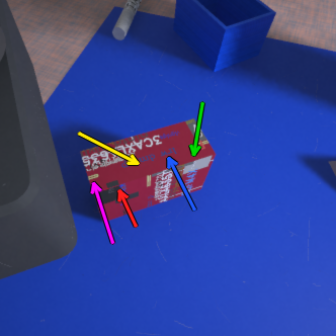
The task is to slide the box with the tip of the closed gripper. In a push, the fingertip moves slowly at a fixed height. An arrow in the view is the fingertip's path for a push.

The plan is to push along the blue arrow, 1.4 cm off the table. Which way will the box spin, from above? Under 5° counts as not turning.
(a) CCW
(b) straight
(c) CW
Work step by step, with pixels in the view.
The push goes from [194, 209] to [168, 158].
In the view, it goes mostly up.
The center of mass is at [147, 172]. Projected to the push's height, it's at [146, 180].
The push's line passes right of the center of mass.
Pushing up, right of the center of mass, turns it counterclockwise.
Answer: a
